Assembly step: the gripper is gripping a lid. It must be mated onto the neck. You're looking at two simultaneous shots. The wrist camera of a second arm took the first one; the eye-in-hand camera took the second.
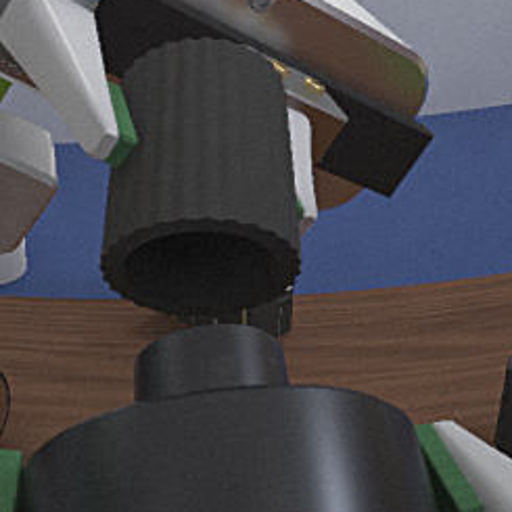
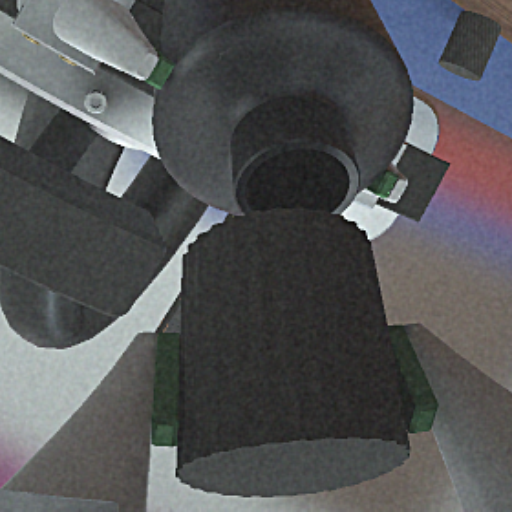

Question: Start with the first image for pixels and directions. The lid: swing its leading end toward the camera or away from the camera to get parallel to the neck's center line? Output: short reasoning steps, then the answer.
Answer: Leading end at (200, 272)
20 mm back along its center line: (201, 140)
If it were straight, that would be at (186, 155)
The difference has a component of 14.9 px toward the camera
At about 5.5 px/mm, that's 14.9 / 5.5 = 2.7 mm
Its back end leans asin(2.7 / 20) = 8° that way, so its leading end points away from the camera
Answer: Toward
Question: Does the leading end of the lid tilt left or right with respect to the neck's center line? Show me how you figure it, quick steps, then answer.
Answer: Leading end at (200, 272)
20 mm back along its center line: (201, 140)
If it were straight, that would be at (186, 155)
The difference has a component of 17.1 px right
At about 7.63 px/mm, that's 17.1 / 7.63 = 2.2 mm
Its back end leans asin(2.2 / 20) = 6° that way, so its leading end points left
Answer: Left
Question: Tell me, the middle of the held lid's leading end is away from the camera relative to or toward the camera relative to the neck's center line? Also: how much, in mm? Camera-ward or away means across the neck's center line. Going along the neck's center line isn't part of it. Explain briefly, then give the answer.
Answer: The first image: leading end at (200, 272), neck at (208, 362)
The second image: leading end at (277, 262), neck at (297, 189)
Let g be the gap along the axis, d the offset away from the first image's camera, and s the offset to the right in the first image
s ≈ 0.3 mm
In the first image it looks 10.6 mm out along the axis: 0.85 g - 0.52 d = 10.6
In the second image it looks -4.1 mm across the axis (right is positive): 0.81 d + 0.59 s = -4.1
Solving: g = 9.2 mm, d = -5.3 mm
Answer: 5.3 mm toward
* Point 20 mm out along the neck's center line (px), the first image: (193, 233)
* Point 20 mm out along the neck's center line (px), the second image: (319, 304)
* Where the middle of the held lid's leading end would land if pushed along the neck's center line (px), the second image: (270, 213)
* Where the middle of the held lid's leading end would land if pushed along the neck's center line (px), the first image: (208, 337)
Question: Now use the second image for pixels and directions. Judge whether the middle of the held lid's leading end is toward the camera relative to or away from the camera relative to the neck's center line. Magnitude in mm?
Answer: 3.5 mm away
